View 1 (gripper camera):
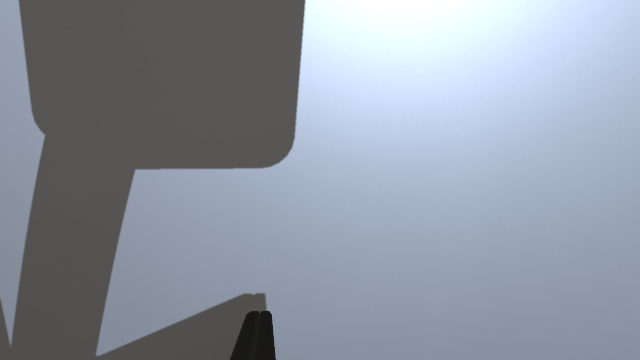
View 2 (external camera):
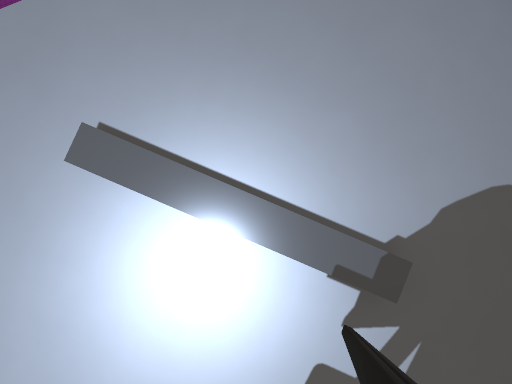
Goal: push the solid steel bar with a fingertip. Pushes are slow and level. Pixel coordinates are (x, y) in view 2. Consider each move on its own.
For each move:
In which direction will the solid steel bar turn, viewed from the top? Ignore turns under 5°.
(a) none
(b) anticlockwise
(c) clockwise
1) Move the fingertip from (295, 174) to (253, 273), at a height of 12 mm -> c
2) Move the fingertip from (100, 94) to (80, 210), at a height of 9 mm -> b
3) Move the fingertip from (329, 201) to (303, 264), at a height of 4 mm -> c
